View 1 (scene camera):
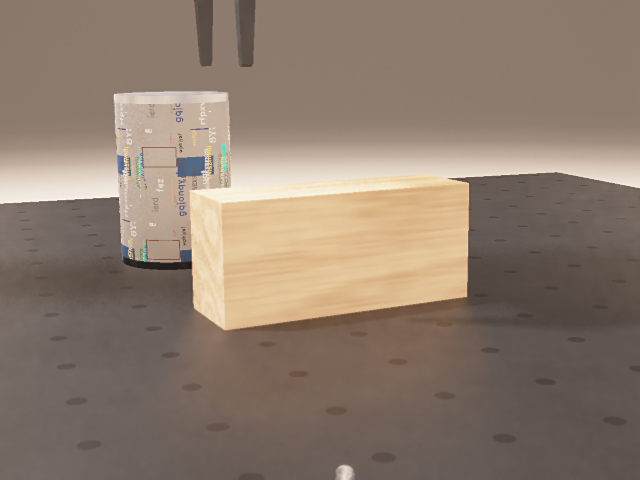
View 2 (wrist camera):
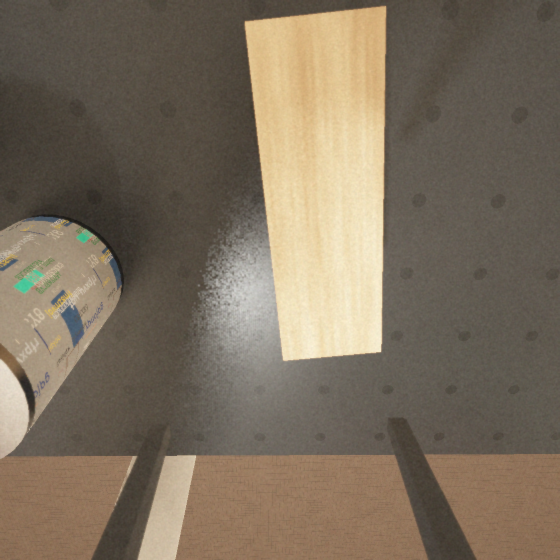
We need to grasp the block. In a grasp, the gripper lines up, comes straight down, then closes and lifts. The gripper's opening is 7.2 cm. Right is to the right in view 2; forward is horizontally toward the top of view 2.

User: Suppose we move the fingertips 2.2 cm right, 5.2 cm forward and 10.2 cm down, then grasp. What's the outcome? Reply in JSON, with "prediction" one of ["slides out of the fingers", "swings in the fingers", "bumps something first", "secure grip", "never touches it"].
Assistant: {"prediction": "secure grip"}

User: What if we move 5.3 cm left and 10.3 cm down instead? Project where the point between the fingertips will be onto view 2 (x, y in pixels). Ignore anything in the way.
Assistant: (180, 287)

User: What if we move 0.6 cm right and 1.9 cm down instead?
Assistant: (293, 386)
